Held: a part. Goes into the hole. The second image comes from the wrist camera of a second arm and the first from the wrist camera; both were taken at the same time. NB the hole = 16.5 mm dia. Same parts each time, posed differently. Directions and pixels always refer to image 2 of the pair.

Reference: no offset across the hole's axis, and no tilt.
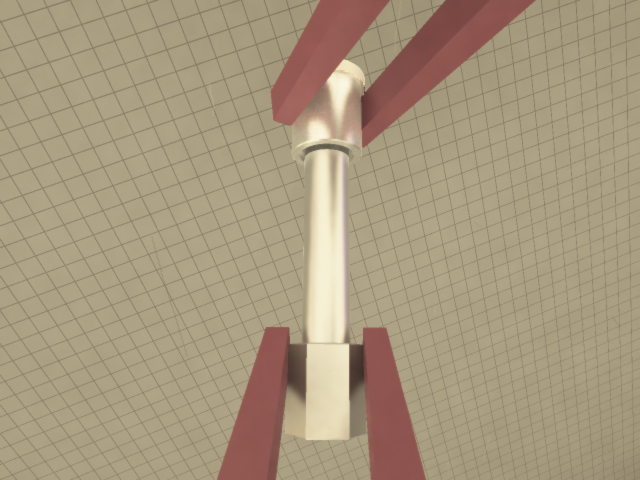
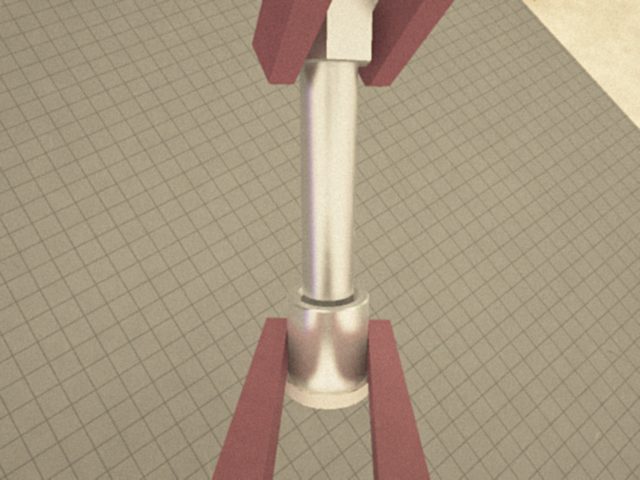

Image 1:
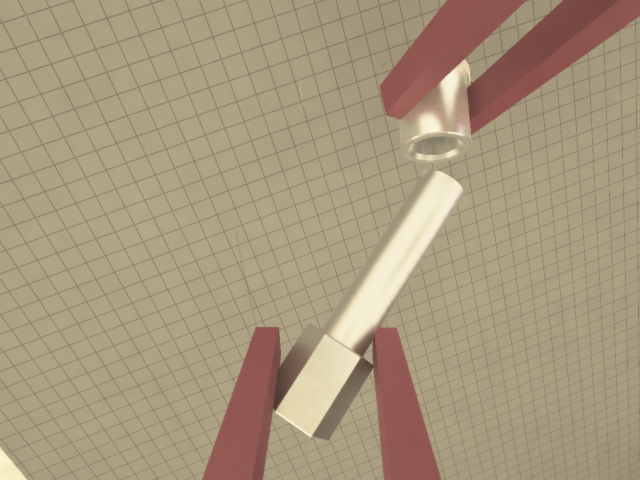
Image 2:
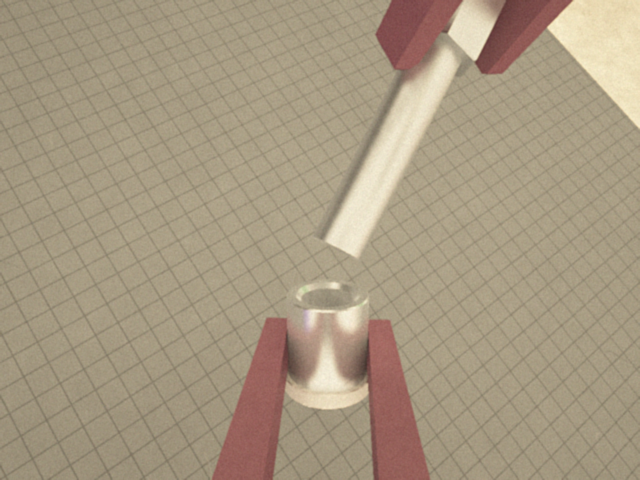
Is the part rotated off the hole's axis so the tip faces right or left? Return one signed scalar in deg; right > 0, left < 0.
-26
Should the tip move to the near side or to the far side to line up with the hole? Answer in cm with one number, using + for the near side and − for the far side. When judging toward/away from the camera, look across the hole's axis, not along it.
-0.49
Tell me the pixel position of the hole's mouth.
[327, 293]

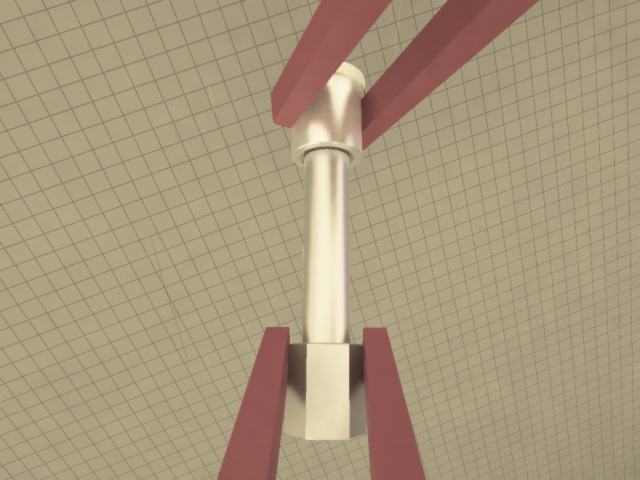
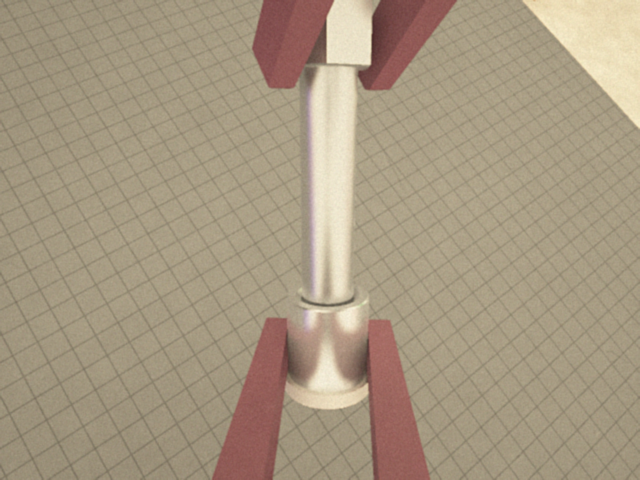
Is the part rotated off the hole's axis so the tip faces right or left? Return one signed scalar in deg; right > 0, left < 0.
0
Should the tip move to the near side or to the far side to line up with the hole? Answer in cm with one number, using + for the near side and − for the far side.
0.00
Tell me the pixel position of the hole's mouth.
[327, 293]
